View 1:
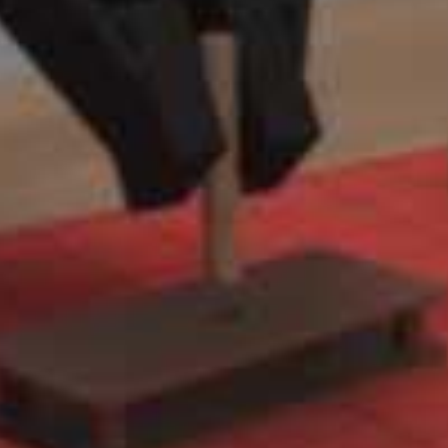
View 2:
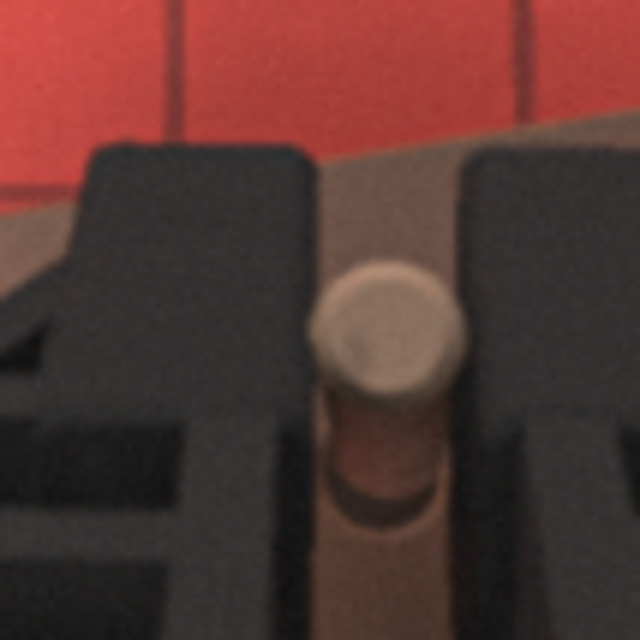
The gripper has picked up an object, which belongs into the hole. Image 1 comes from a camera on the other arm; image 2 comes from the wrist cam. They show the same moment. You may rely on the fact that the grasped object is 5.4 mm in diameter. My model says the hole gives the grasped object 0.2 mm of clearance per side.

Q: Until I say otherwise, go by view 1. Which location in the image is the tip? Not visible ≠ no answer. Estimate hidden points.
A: (222, 281)
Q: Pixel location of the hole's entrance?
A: (223, 313)
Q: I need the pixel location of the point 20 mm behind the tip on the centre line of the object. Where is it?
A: (219, 147)
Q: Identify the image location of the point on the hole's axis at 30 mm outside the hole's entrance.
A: (211, 115)
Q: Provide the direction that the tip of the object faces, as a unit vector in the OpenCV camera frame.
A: [0.02, 0.99, 0.12]
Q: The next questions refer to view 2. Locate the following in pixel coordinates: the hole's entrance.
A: (382, 473)
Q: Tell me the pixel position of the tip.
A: (390, 441)
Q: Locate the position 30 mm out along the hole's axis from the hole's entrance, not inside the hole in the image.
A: (427, 356)
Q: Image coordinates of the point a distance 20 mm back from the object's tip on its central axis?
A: (388, 390)
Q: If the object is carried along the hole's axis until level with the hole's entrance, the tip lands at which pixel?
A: (383, 458)
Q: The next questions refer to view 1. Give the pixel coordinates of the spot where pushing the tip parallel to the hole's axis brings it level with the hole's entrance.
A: (224, 314)
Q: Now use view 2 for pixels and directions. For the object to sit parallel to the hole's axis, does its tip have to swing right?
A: No
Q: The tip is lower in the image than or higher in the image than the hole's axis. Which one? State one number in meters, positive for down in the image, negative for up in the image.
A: -0.0007
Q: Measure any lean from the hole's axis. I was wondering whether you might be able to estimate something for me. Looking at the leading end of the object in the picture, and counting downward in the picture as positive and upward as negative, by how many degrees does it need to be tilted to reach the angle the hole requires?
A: +3°
